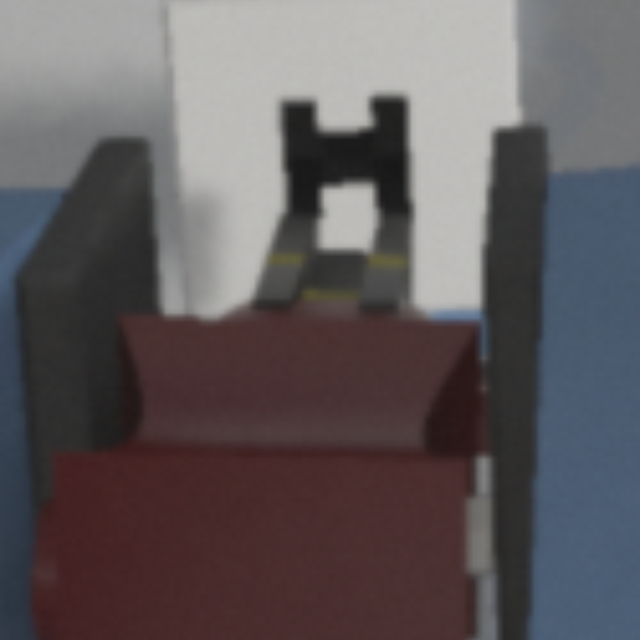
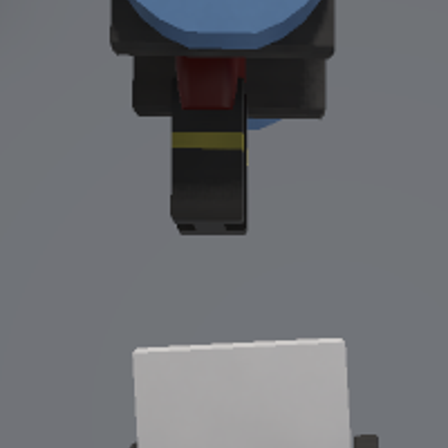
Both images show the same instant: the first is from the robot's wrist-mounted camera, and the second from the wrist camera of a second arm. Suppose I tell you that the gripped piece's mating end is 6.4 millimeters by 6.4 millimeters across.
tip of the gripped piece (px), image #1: [347, 277]
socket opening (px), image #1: [346, 157]
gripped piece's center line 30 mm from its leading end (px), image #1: [288, 525]
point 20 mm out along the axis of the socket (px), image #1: [344, 302]
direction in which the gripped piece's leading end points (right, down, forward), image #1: [0.04, -0.22, 0.97]
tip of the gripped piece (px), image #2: [209, 227]
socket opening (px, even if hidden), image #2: [241, 348]
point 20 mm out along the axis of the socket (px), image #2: [229, 131]
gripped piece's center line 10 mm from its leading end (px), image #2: [210, 121]
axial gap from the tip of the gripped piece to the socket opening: 11.2 mm
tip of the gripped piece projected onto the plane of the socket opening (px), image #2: [216, 349]
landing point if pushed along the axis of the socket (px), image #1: [348, 198]
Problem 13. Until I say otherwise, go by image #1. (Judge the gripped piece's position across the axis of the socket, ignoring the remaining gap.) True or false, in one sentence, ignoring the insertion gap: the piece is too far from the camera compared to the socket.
True, it is too far from the camera.
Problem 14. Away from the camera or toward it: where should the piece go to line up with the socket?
Toward it
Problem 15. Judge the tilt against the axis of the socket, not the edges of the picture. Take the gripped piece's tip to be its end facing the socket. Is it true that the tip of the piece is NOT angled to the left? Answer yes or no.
yes
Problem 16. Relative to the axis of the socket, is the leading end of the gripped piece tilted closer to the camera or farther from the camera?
farther
